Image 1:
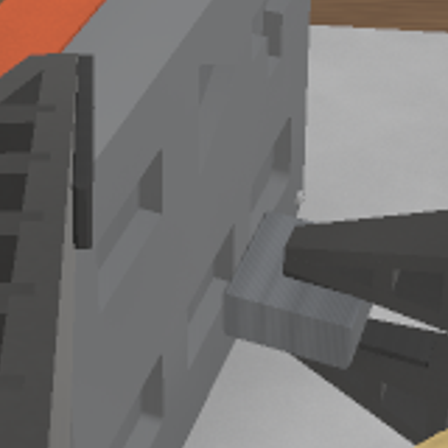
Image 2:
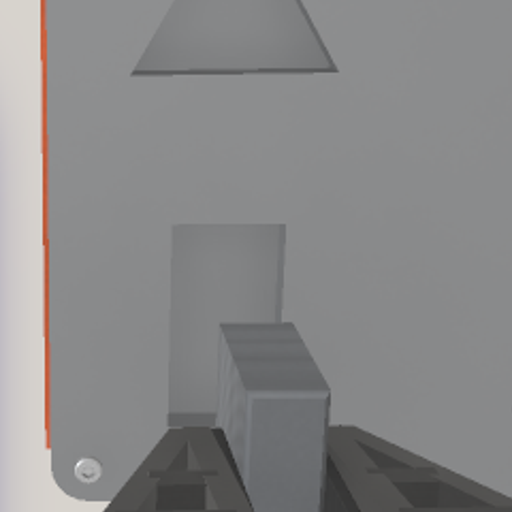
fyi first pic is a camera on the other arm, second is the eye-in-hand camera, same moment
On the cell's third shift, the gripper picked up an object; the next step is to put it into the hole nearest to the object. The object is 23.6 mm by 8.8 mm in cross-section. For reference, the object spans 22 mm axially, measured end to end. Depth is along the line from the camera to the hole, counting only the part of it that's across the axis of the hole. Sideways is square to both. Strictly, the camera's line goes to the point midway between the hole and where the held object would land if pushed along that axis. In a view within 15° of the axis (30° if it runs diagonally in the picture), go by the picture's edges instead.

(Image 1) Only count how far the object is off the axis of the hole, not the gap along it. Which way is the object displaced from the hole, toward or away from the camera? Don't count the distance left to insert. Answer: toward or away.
toward

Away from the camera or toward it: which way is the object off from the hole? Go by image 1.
toward

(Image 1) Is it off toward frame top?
No

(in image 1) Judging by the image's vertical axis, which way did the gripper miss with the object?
Down
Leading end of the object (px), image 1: [243, 269]
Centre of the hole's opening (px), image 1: [131, 228]
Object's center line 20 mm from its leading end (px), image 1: [356, 299]
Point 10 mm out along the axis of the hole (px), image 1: [182, 241]
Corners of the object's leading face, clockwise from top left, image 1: [263, 214], [263, 248], [222, 328], [222, 293]
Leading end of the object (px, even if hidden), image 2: [251, 410]
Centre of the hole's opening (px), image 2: [225, 327]
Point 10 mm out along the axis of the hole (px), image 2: [235, 353]
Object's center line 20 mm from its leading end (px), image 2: [280, 486]
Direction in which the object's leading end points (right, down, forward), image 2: [0.04, -0.29, 0.96]
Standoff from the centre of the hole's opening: 22.4 mm
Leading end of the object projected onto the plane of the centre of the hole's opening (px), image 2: [226, 345]
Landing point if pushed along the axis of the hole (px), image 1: [125, 238]

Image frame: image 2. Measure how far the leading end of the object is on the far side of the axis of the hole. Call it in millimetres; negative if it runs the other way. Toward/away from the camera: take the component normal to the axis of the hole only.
2.6
